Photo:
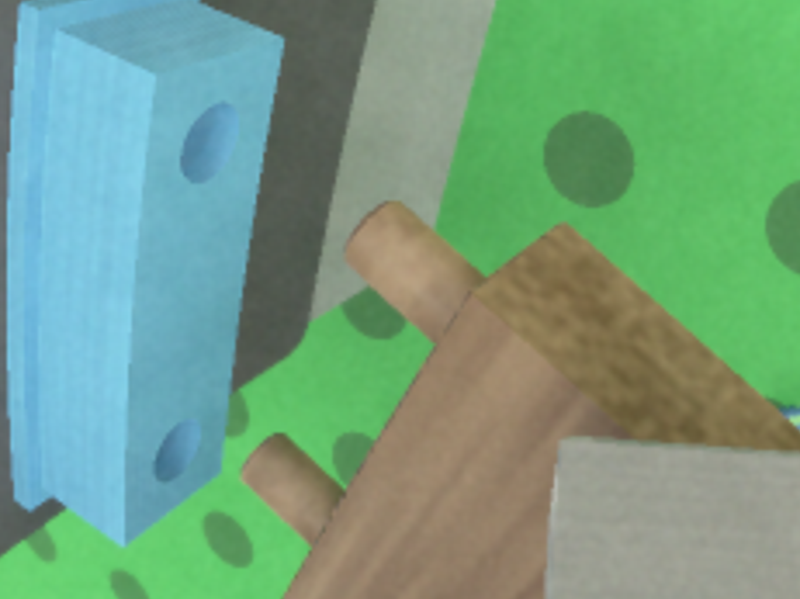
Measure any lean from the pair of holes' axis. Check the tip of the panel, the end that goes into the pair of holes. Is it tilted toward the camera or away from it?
Toward the camera
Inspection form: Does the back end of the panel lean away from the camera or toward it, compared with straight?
The back end leans 10.8° away from the camera.
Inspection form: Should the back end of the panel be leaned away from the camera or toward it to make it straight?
The back end should be leaned 10.8° toward the camera.
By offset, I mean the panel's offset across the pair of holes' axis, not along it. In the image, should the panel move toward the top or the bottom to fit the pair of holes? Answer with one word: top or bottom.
bottom
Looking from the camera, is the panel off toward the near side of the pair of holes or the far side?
Far side
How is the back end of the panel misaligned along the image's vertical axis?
Tilted down
